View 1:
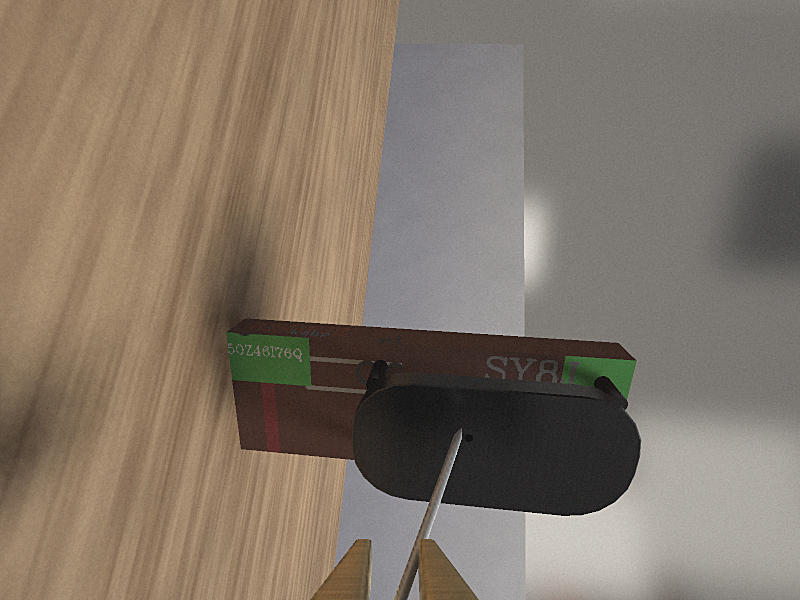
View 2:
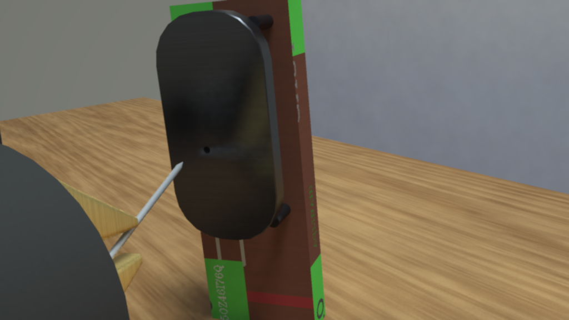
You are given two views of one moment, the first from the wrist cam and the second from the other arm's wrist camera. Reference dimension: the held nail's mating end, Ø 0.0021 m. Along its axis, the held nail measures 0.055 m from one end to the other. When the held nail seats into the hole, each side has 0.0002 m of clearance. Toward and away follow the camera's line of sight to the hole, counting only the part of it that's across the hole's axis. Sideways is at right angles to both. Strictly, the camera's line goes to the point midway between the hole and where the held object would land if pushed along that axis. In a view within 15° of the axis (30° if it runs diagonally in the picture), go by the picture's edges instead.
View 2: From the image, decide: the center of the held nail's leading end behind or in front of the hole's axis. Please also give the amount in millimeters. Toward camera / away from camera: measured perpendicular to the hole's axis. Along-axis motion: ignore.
behind, 7.6 mm
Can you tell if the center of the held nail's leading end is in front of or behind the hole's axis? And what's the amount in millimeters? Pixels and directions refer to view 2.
behind, 7.6 mm
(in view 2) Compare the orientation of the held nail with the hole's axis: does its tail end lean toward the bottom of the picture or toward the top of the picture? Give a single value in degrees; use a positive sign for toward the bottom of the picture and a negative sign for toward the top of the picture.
15
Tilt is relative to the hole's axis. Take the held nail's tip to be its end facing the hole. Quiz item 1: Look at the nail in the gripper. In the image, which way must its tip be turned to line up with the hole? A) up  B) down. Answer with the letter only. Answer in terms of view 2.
B
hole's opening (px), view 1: (468, 438)
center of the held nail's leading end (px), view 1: (460, 428)
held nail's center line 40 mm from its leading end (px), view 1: (410, 572)
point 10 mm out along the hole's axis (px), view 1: (471, 462)
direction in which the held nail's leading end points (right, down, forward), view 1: [0.35, -0.37, 0.86]
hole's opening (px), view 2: (206, 149)
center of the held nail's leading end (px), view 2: (182, 162)
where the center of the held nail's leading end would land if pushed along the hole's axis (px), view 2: (190, 157)
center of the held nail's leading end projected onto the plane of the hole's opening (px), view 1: (460, 416)
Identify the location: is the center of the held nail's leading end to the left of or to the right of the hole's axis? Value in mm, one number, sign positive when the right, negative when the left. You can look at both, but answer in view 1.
-2.0
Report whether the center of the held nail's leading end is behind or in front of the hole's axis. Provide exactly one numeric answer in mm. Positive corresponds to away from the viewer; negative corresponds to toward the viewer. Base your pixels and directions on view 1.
-7.3
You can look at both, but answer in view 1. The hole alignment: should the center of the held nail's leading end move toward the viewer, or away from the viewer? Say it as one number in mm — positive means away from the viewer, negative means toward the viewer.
7.3
